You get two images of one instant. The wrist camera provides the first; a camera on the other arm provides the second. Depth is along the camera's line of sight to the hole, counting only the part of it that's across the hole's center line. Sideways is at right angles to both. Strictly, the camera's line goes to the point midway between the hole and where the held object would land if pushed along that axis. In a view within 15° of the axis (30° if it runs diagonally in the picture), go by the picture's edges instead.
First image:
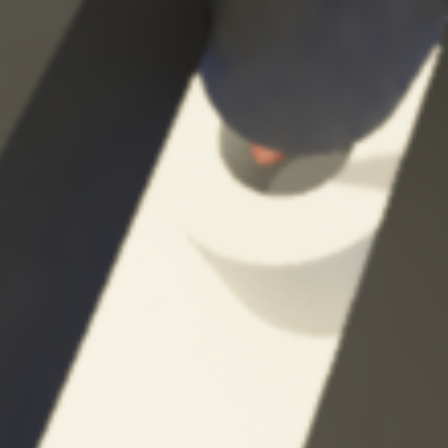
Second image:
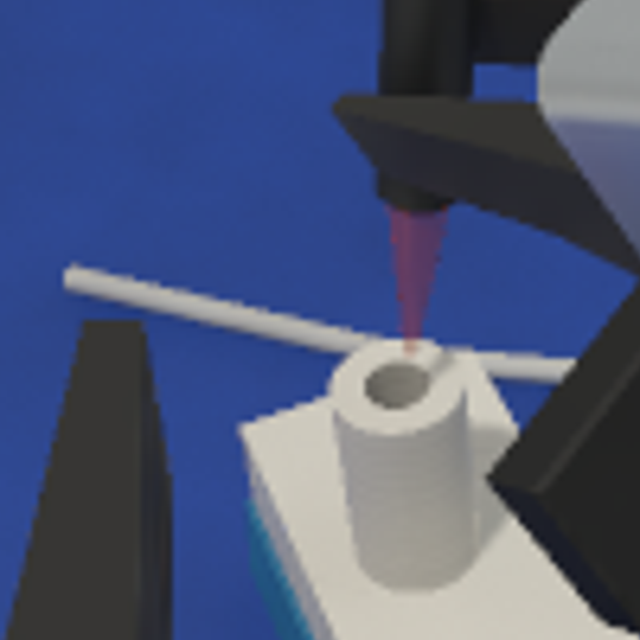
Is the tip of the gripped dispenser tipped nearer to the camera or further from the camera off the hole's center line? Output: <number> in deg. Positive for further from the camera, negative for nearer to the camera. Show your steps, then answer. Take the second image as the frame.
Tip at [410, 353]
30 mm back along its center line: [424, 101]
If it were straight, that would be at [382, 127]
The difference has a component of 26.6 px further from the camera
At about 6.29 px/mm, that's 26.6 / 6.29 = 4.2 mm
Its tail end leans asin(4.2 / 30) = 8° that way, so its tip points nearer to the camera
So: -8

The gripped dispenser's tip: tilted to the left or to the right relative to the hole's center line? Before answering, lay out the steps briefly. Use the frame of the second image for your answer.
Tip at [410, 353]
30 mm back along its center line: [424, 101]
If it were straight, that would be at [382, 127]
The difference has a component of 45.6 px to the right
At about 10.36 px/mm, that's 45.6 / 10.36 = 4.4 mm
Its tail end leans asin(4.4 / 30) = 8° that way, so its tip points to the left
So: Left

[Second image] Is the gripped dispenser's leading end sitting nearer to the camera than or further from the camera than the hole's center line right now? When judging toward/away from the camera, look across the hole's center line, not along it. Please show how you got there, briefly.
The second image: tip at [410, 353], hole at [397, 385]
The first image: tip at [267, 152], hole at [288, 133]
Let g be the gap along the axis, d the offset away from the second image's camera, and s the offset to the right in the second image
s ≈ 1.8 mm
In the second image it looks 3.1 mm out along the axis: 0.72 g + 0.7 d = 3.1
In the first image it looks -1.3 mm across the axis (right is positive): 0.97 d + 0.24 s = -1.3
Solving: g = 6.0 mm, d = -1.8 mm
So: Nearer
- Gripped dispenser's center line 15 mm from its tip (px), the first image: [296, 83]
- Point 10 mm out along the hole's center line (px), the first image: [265, 86]
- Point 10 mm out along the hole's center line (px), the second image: [388, 317]
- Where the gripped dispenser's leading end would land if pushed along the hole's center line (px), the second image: [415, 394]
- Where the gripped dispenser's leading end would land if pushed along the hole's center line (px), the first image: [281, 178]

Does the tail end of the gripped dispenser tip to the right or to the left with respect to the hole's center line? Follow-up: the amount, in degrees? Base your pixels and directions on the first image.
Right, 10 degrees
